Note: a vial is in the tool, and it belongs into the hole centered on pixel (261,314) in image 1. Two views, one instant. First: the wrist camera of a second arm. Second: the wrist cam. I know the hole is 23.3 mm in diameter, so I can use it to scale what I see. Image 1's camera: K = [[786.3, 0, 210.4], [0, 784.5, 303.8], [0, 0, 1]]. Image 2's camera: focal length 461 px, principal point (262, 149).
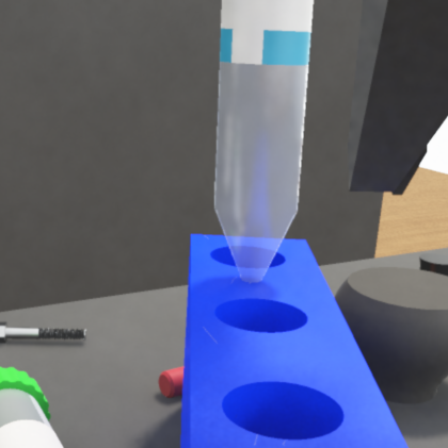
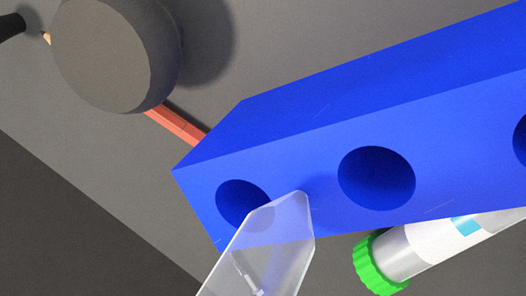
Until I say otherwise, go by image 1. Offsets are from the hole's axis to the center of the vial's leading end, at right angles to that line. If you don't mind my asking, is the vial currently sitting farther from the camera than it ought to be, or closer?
farther
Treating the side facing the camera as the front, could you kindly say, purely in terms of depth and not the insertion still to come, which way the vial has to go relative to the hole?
Toward the front
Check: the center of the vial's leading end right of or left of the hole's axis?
left
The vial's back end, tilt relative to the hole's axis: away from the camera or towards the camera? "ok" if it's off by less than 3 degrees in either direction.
ok
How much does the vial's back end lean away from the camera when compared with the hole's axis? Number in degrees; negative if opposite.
1
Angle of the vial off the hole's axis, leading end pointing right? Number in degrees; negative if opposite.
1
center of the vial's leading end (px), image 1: (251, 279)
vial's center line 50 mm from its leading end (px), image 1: (261, 96)
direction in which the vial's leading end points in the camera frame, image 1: [-0.04, 0.94, 0.33]
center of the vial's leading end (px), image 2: (299, 196)
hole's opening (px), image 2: (375, 179)
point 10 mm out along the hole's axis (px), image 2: (369, 198)
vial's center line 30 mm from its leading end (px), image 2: (266, 260)
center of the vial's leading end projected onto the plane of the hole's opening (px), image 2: (300, 196)
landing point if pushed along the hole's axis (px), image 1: (251, 280)
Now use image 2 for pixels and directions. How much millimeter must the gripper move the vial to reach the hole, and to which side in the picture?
19.3 mm to the right
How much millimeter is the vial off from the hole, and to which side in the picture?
19.3 mm to the left
